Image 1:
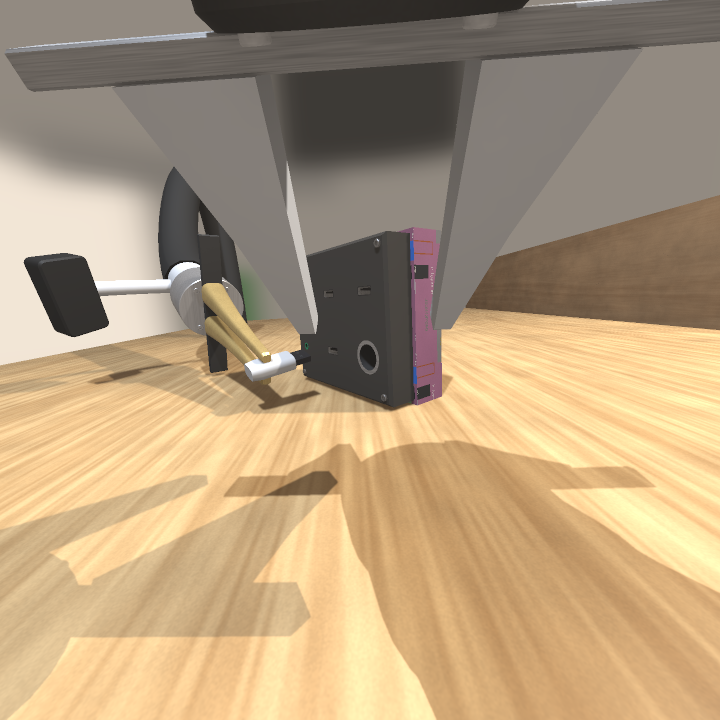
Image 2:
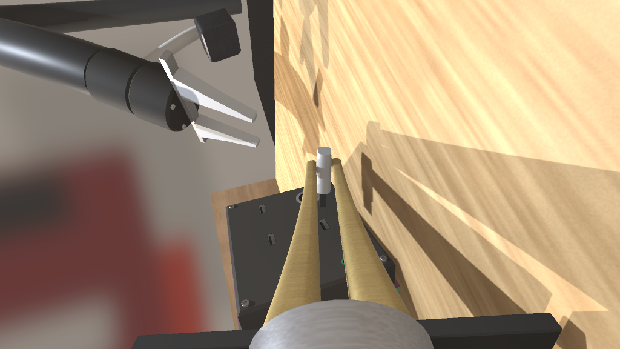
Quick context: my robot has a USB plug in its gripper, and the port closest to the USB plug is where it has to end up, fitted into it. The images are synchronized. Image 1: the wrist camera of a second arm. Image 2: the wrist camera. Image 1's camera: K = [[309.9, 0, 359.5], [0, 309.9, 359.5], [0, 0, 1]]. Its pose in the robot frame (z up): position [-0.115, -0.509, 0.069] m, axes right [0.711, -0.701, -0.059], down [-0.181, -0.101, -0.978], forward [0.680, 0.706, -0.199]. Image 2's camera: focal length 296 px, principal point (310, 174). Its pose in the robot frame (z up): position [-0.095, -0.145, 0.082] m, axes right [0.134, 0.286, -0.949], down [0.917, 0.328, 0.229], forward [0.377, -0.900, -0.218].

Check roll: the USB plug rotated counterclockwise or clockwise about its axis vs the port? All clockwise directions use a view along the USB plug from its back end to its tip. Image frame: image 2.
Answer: clockwise

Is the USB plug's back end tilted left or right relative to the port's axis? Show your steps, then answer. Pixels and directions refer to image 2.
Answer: Tip at (322, 202)
30 mm back along its center line: (323, 165)
If it were straight, that would be at (319, 166)
The difference has a component of 4.8 px right
At about 1.47 px/mm, that's 4.8 / 1.47 = 3.3 mm
Its back end leans asin(3.3 / 30) = 6° that way, so its tip points left
Final answer: right

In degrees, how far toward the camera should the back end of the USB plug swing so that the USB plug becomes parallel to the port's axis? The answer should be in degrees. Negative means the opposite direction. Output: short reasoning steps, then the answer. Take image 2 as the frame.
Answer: Tip at (322, 202)
30 mm back along its center line: (323, 165)
If it were straight, that would be at (319, 166)
The difference has a component of 0.6 px away from the camera
At about 0.69 px/mm, that's 0.6 / 0.69 = 0.9 mm
Its back end leans asin(0.9 / 30) = 2° that way, so its tip points toward the camera
Final answer: 2

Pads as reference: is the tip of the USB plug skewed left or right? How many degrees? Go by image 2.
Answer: left, 6°
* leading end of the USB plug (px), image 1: (306, 355)
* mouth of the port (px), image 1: (332, 350)
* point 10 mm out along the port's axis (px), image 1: (321, 352)
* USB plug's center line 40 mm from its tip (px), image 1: (250, 372)
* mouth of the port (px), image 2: (324, 224)
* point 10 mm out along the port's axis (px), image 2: (323, 214)
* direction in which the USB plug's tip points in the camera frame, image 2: [-0.01, 0.89, 0.46]
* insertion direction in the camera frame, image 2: [0.10, 0.87, 0.49]
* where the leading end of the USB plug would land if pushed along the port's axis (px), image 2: (324, 225)
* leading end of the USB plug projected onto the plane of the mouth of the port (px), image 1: (332, 350)
